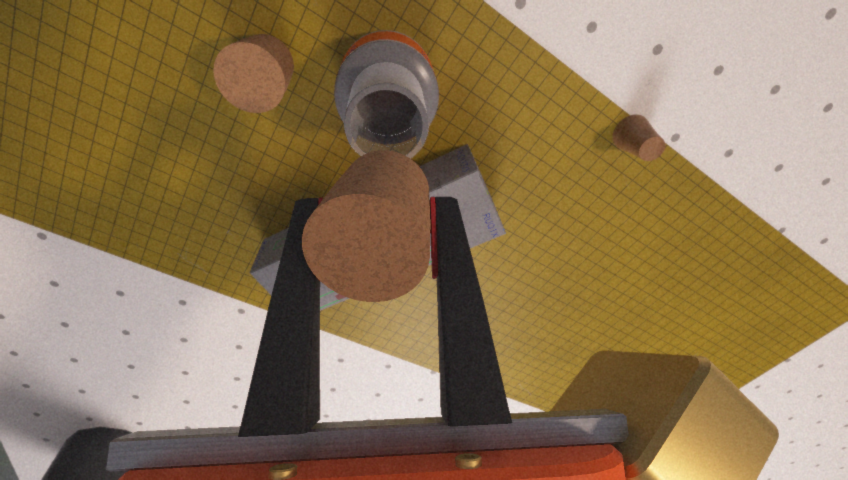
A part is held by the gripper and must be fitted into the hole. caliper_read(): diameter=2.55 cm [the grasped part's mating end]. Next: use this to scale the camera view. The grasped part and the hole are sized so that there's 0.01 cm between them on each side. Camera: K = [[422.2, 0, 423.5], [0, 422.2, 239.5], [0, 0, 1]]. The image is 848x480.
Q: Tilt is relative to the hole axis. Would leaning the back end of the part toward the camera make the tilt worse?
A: Yes
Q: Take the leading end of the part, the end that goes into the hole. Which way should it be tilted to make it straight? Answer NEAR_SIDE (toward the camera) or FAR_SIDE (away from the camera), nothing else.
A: NEAR_SIDE
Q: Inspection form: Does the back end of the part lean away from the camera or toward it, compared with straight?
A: The back end leans 3° toward the camera.
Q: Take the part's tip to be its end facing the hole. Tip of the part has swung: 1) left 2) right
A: 2
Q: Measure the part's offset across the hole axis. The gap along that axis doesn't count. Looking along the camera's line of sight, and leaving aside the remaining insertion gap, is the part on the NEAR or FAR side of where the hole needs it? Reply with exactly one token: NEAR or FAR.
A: FAR
